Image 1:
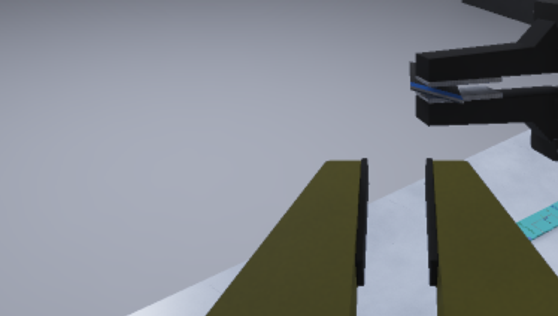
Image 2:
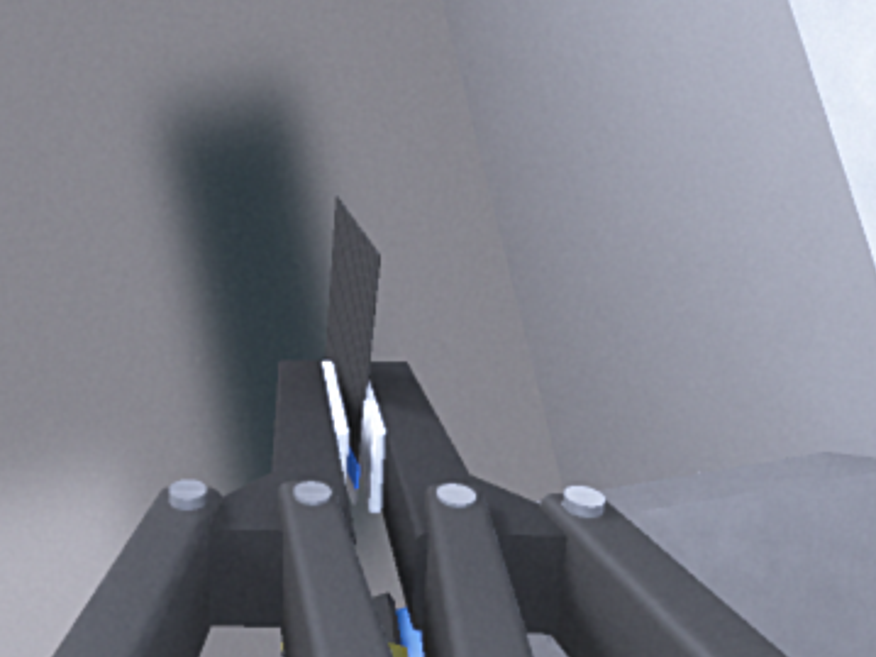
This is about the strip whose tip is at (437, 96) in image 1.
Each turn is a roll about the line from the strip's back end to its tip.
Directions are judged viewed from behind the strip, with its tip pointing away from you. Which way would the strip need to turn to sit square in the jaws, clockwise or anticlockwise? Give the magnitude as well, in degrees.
16 deg clockwise
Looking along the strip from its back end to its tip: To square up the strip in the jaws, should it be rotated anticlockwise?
No
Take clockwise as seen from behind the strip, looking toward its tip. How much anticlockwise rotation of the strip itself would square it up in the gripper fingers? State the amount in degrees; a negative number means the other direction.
-16
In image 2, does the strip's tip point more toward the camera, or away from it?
Away
